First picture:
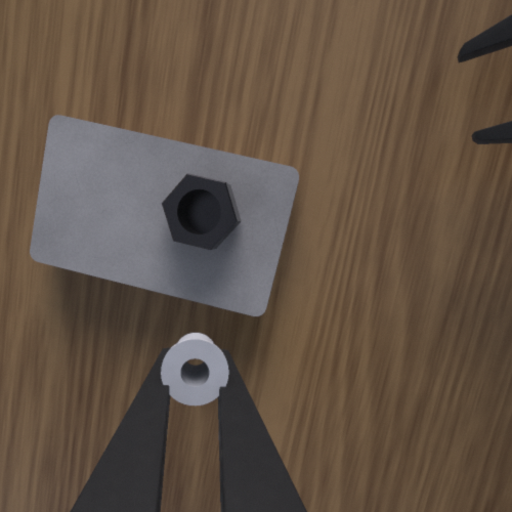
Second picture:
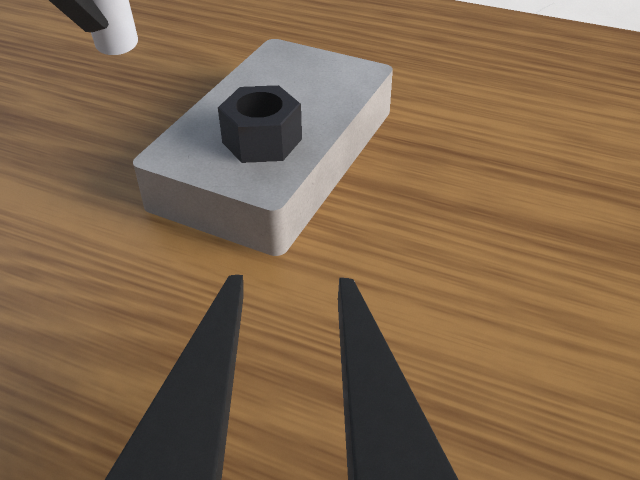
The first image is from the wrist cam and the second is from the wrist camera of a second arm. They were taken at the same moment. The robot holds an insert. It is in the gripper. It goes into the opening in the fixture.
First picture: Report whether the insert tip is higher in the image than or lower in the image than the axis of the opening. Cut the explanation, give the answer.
lower
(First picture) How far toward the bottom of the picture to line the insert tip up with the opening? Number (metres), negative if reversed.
-0.0427
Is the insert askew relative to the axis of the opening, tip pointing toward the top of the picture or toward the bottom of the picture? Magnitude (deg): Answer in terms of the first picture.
down, 3.6 deg
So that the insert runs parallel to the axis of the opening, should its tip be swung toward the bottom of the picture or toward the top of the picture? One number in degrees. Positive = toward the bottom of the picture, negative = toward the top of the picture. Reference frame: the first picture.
-3.6
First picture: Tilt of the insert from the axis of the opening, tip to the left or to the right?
left
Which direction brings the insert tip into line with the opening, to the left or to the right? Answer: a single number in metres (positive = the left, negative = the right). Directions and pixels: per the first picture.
0.0017
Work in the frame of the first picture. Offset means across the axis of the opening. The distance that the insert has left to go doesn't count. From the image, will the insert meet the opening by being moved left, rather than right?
Yes
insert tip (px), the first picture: (195, 353)
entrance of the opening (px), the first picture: (198, 212)
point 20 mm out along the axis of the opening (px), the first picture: (186, 210)
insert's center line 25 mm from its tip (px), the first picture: (195, 370)
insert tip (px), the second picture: (116, 41)
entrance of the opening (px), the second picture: (259, 104)
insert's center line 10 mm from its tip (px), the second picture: (108, 12)
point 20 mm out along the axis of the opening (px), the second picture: (254, 44)
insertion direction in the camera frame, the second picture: [0.01, 0.72, 0.69]
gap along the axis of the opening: 0.0173 m
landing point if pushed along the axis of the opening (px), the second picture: (128, 91)
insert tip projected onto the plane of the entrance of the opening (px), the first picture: (204, 341)
